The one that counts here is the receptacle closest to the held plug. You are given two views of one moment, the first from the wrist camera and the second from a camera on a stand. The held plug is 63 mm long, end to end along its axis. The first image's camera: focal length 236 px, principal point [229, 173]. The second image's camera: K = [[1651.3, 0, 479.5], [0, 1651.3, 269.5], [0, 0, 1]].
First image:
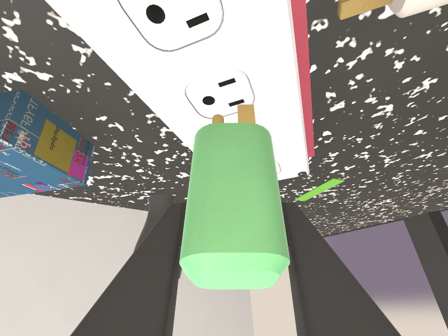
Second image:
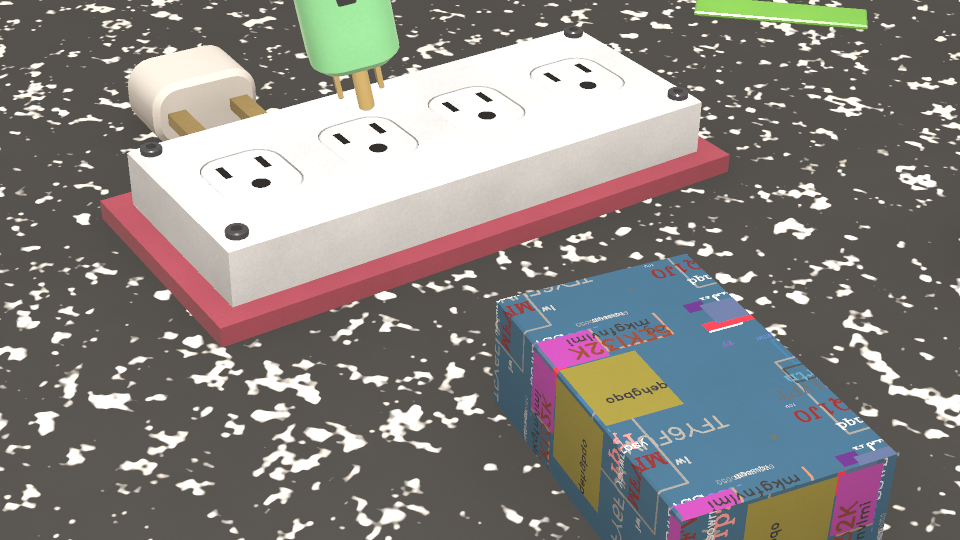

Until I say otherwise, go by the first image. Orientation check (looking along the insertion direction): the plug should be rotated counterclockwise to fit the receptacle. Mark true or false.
True

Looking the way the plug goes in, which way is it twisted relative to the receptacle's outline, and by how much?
Clockwise, 20°

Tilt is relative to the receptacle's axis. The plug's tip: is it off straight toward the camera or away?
Away, by 10°.

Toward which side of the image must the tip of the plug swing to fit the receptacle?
Left

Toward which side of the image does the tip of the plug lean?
Right

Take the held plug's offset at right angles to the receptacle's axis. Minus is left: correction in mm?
-4.2 mm

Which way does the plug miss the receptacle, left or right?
right
